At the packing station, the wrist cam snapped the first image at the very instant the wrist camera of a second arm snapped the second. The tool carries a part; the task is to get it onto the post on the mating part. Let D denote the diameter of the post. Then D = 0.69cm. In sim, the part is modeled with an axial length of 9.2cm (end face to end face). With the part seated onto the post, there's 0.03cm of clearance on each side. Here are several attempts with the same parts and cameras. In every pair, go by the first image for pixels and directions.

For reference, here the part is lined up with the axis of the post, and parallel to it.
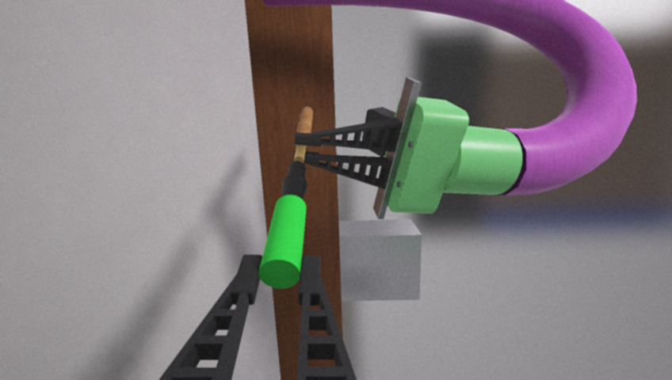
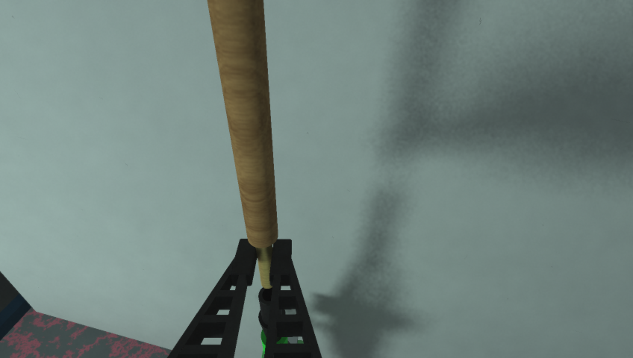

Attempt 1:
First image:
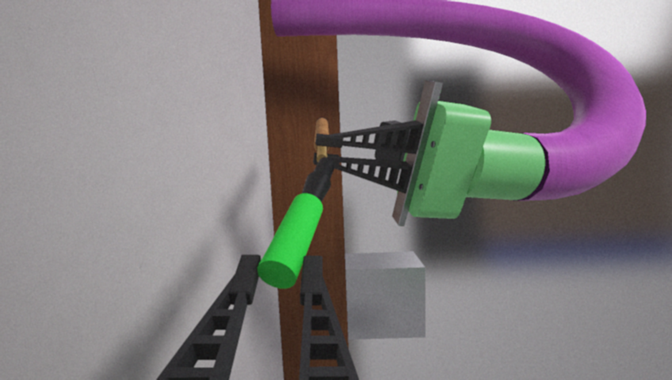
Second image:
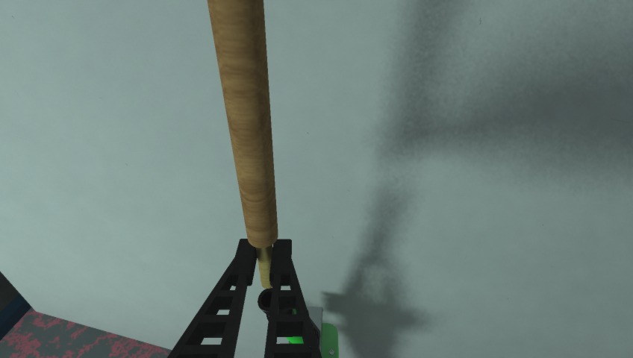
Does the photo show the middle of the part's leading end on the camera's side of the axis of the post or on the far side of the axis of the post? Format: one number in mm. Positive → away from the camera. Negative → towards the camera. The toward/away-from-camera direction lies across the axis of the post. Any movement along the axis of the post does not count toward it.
+0.3
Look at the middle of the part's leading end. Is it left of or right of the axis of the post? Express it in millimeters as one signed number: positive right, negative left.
+3.2
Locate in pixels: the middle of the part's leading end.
[326, 164]
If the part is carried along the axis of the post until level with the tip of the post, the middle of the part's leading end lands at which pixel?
[326, 159]

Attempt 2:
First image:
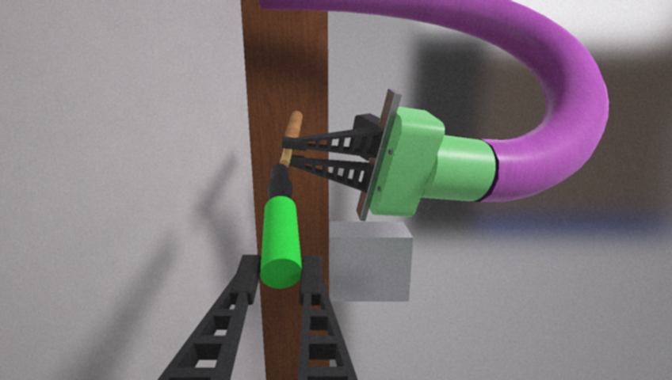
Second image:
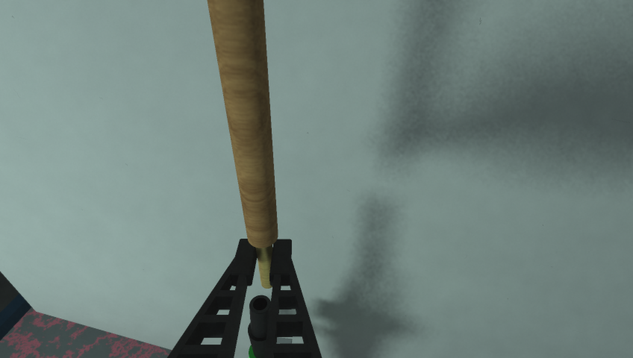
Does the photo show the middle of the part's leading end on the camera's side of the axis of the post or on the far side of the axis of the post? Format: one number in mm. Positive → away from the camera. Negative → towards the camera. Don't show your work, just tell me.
-5.6
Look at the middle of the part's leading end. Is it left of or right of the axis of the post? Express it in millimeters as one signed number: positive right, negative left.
-1.7
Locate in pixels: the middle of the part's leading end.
[279, 170]
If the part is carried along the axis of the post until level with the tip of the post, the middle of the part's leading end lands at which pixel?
[283, 156]

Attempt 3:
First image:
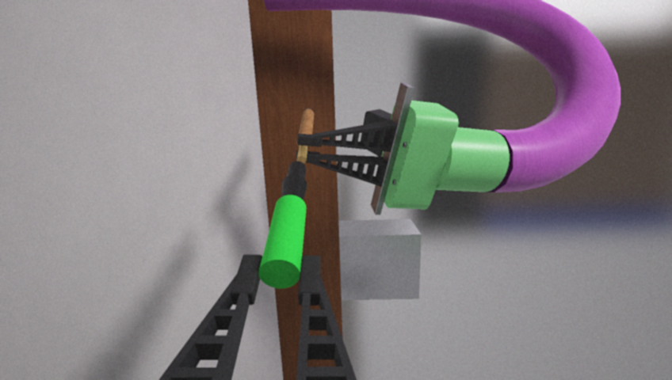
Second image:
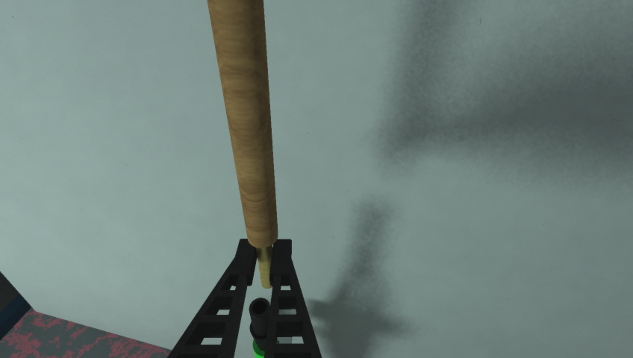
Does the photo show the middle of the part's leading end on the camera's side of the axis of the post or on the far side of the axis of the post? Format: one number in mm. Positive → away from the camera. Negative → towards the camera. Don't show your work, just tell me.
-6.5
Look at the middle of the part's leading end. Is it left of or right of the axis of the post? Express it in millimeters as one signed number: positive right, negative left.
-1.7
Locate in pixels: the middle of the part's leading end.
[297, 168]
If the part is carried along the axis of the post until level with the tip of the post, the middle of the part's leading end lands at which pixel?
[300, 151]
